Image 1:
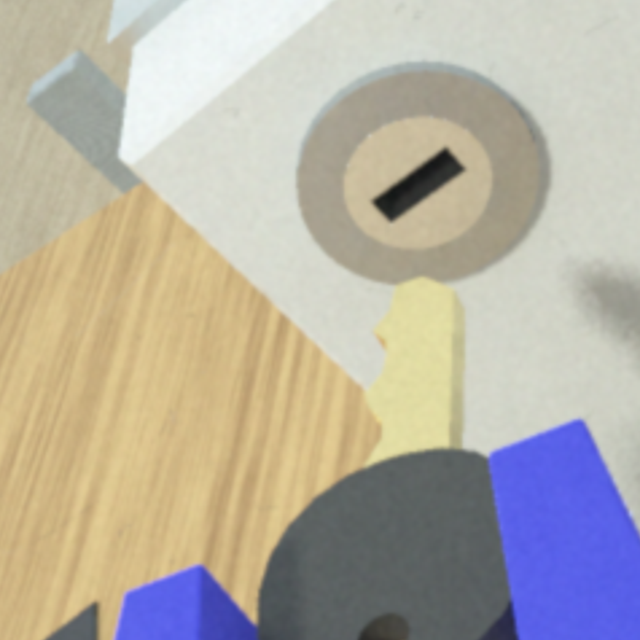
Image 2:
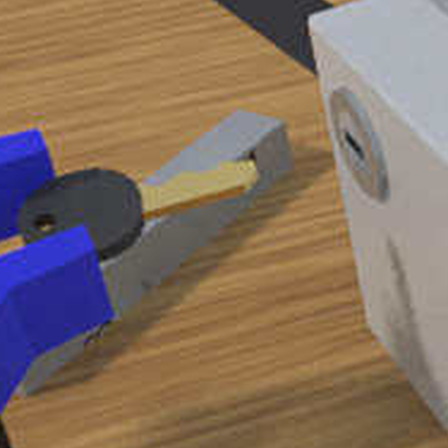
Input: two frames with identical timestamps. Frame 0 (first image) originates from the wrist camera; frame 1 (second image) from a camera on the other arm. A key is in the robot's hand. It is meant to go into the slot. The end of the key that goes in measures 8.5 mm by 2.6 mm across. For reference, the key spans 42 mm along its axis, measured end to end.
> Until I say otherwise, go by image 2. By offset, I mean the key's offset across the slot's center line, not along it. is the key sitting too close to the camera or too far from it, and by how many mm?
too close to the camera, 1.4 mm
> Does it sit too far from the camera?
No.
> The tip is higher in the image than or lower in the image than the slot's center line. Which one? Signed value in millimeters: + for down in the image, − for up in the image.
-2.4
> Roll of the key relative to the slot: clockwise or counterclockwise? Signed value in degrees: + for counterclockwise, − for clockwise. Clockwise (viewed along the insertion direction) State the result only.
-12.4
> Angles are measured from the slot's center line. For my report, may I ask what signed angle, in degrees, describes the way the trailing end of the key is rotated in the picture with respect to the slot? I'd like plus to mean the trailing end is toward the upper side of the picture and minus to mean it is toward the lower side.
+5.0°
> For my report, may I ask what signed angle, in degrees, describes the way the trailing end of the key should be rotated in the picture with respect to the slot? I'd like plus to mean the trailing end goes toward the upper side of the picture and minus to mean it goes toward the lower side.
-5.0°
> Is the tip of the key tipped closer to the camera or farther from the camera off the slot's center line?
closer
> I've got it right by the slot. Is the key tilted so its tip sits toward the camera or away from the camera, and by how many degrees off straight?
Tip toward the camera, 5.5°
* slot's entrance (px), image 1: [417, 185]
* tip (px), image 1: [414, 292]
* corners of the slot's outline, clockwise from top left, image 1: [369, 201], [446, 145], [466, 169], [390, 223]
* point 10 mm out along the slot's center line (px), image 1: [426, 244]
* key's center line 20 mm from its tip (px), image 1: [405, 461]
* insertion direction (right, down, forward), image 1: [-0.04, -0.74, 0.68]
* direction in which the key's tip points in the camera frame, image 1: [0.07, -0.78, 0.62]
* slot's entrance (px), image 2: [354, 144]
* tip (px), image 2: [255, 168]
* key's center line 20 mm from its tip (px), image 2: [148, 199]
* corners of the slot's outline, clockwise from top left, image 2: [343, 127], [362, 148], [364, 161], [346, 141]
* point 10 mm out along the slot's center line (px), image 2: [307, 162]
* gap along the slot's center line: 20.1 mm
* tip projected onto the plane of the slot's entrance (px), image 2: [351, 132]
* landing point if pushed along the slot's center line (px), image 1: [399, 167]
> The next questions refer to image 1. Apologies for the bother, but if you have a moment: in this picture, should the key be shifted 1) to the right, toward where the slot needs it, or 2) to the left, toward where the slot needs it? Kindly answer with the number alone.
1
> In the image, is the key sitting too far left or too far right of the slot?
Left
